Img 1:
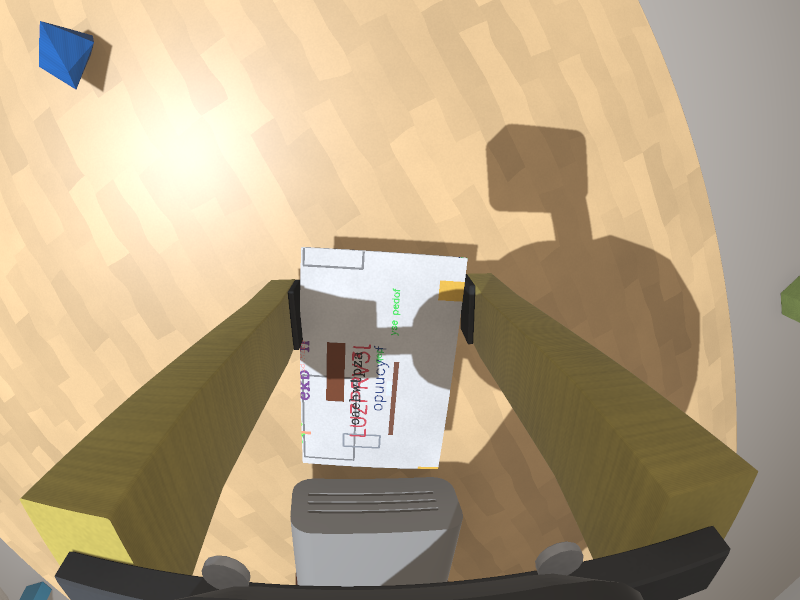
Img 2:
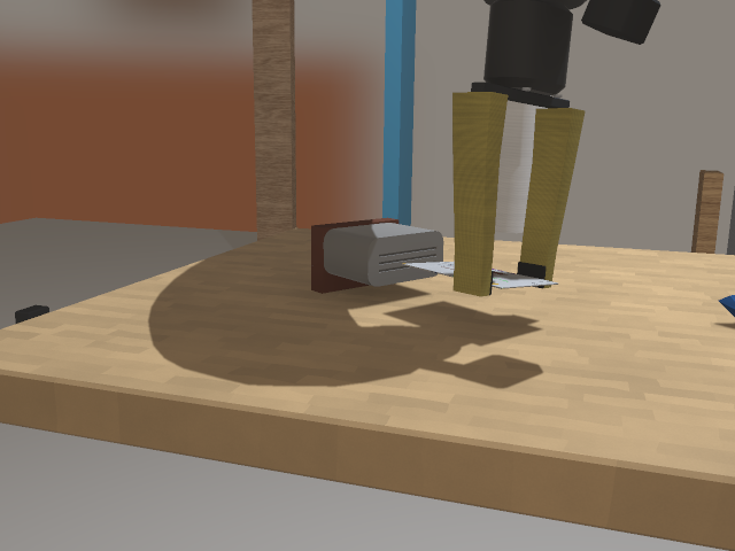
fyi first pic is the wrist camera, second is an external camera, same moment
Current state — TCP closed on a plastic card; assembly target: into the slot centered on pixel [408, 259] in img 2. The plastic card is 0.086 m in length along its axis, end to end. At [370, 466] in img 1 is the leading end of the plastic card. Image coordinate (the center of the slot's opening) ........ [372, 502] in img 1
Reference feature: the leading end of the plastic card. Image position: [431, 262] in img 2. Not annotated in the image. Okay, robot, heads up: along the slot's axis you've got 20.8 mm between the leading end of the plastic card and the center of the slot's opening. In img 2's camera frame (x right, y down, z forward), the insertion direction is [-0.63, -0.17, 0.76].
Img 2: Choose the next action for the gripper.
Twist the plastic card 5 degrees counterclockwise, as seen from its tail end. Shift the plastic card 1 mm down in the image and 2 mm toward the camera. Then guide it straight in.
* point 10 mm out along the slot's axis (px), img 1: [373, 485]
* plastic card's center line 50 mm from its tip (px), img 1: [377, 354]
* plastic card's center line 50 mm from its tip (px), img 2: [485, 275]
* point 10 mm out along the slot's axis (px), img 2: [418, 261]
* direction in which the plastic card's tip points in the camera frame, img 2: [-0.63, -0.17, 0.76]
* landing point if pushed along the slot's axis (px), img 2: [410, 258]
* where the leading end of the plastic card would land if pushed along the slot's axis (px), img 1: [368, 503]
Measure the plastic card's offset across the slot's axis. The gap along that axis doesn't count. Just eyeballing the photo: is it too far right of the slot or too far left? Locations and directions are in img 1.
It's too far left.
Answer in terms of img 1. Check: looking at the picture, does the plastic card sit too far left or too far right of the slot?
Too far left
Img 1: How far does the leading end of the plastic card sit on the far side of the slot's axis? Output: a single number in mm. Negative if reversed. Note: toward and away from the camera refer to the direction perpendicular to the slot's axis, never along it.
-1
